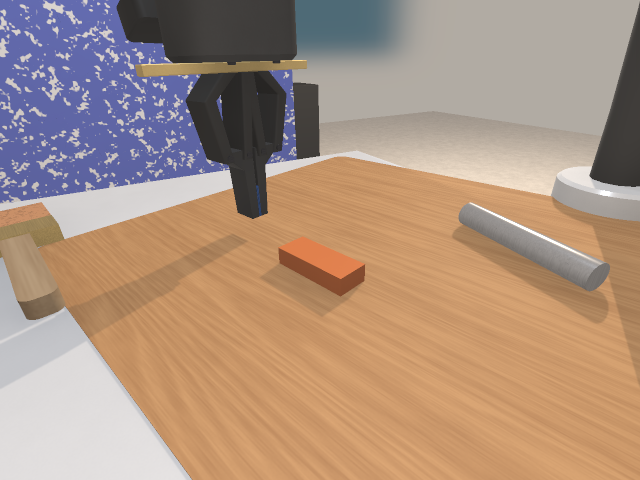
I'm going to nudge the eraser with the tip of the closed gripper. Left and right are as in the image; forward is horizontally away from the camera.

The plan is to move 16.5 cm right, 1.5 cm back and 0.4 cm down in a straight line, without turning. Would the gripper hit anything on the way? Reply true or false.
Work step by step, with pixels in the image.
Path of the gripper's tip: (252, 212) to (473, 221)
Height above the table: 1.4 cm to 1.0 cm
After 15.5 cm, a finger hits the solid steel rod at (474, 221).
Answer: true
